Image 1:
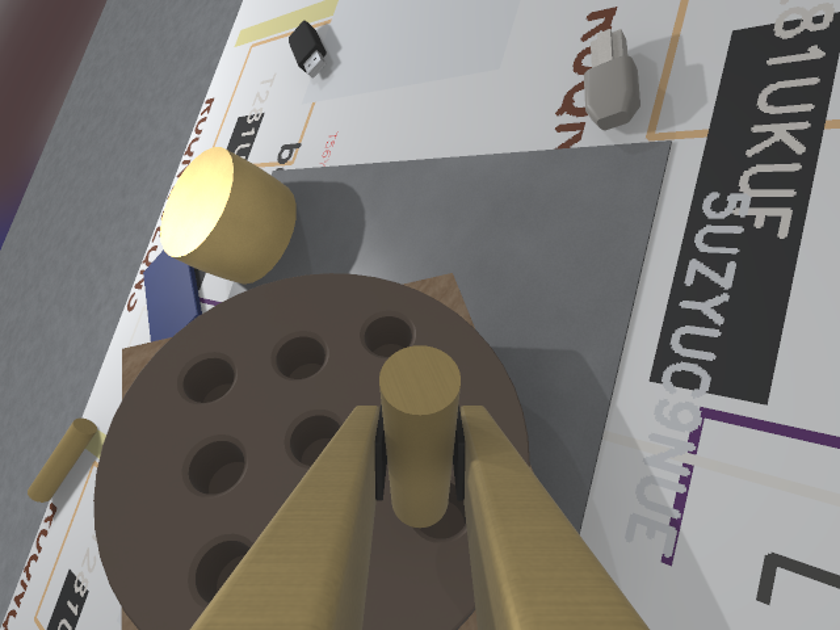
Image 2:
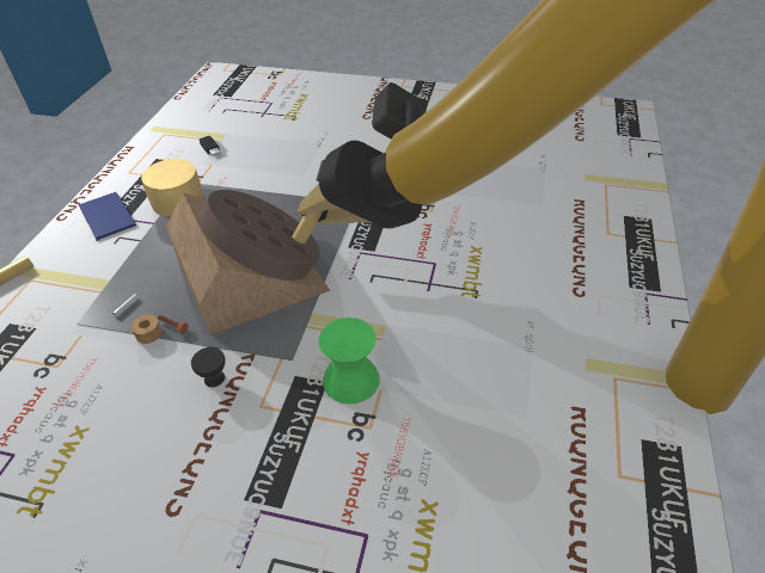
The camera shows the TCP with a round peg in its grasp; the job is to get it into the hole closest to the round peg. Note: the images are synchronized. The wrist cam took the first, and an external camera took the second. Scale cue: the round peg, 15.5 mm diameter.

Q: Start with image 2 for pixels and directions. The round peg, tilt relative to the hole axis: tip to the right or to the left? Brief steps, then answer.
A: Tip at (298, 239)
30 mm back along its center line: (312, 215)
If it were straight, that would be at (312, 216)
The difference has a component of 0.9 px to the left
At about 0.98 px/mm, that's 0.9 / 0.98 = 0.9 mm
Its back end leans asin(0.9 / 30) = 2° that way, so its tip points to the right
Answer: Right

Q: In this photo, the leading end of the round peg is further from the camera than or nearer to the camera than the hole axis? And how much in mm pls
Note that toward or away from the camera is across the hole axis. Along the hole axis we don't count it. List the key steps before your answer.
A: Image 2: tip at (298, 239), hole at (300, 247)
Image 1: tip at (419, 499), hole at (440, 507)
Let g be the gap along the axis, d the offset away from image 2's camera, and s the offset to the right in image 2
s ≈ -5.5 mm
In image 2 it looks 6.3 mm out along the axis: 0.92 g + 0.38 d = 6.3
In image 1 it looks 1.4 mm out along the axis: 0.26 g + 0.93 d - 0.24 s = 1.4
Solving: g = 7.7 mm, d = -2.1 mm
Answer: Nearer, 2.1 mm

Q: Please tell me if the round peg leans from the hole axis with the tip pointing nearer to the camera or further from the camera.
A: Nearer
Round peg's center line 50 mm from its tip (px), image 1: (420, 408)
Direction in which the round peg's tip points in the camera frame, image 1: [0.00, 0.63, 0.78]
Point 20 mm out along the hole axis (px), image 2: (309, 232)
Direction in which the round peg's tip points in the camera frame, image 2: [-0.51, 0.81, 0.29]
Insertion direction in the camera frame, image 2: [-0.53, 0.77, 0.36]
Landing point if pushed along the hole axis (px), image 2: (295, 245)
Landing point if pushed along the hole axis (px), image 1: (419, 507)

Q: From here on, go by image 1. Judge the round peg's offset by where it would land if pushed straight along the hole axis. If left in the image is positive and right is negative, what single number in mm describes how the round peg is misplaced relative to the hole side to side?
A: +5.9 mm

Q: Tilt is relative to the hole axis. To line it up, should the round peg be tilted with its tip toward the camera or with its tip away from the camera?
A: Tilt it 5° with its tip away from the camera.
